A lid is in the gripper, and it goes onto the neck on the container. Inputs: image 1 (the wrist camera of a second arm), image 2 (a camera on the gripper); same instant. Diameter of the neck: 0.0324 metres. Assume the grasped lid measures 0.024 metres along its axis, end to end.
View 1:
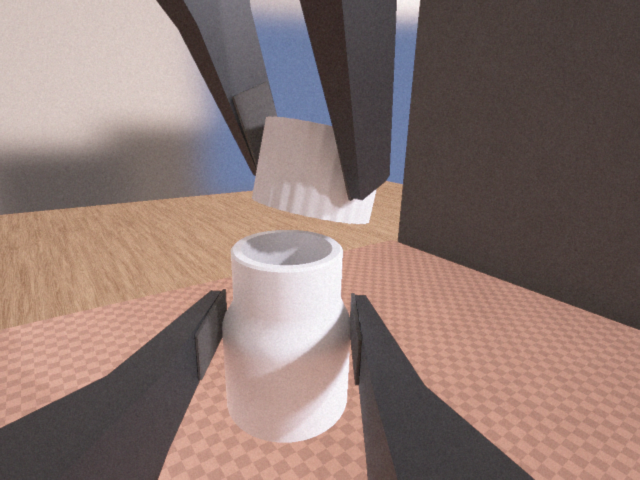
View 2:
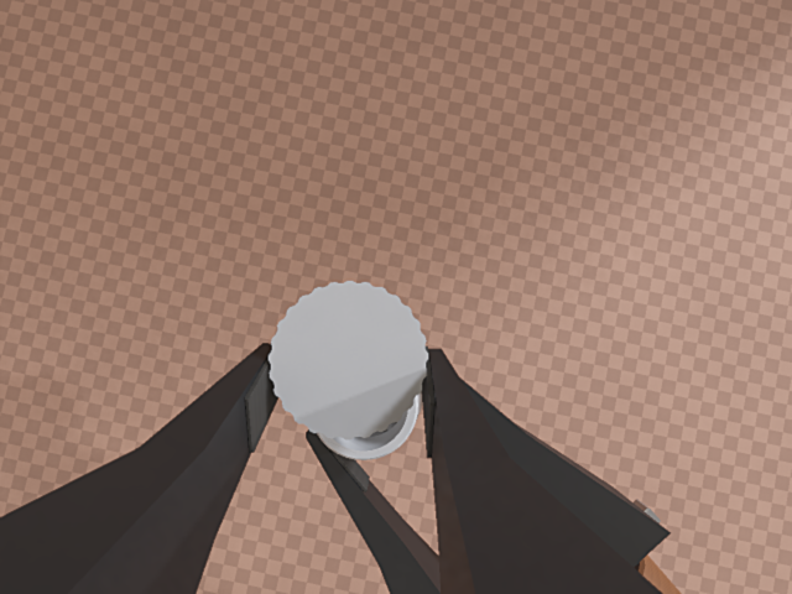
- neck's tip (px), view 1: (287, 246)
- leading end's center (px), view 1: (310, 209)
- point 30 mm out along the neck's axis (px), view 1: (287, 142)
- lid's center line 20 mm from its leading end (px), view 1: (324, 144)
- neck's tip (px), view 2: (363, 405)
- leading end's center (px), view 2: (353, 368)
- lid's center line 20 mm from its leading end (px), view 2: (350, 359)
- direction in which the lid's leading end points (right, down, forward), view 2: [-0.05, 0.27, 0.96]
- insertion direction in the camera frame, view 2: [-0.02, 0.03, 1.00]
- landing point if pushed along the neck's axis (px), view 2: (356, 364)
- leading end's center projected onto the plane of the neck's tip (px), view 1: (310, 235)
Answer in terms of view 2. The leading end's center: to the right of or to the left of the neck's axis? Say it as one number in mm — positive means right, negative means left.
-2
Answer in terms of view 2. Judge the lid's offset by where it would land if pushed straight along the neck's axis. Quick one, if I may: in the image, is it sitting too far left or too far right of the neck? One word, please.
left
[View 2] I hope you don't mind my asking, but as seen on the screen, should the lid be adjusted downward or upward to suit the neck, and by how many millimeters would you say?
Downward, 12 mm
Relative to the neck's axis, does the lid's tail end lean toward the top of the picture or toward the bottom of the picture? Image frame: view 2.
up
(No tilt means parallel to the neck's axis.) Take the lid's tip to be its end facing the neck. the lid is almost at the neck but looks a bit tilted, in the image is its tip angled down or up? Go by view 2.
its tip is angled down.
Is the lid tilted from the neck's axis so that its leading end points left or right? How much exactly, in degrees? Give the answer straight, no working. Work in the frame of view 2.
left, 1°
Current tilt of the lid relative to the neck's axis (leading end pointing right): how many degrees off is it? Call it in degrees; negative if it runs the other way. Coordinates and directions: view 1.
-11
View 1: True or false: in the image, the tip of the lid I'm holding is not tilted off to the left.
False
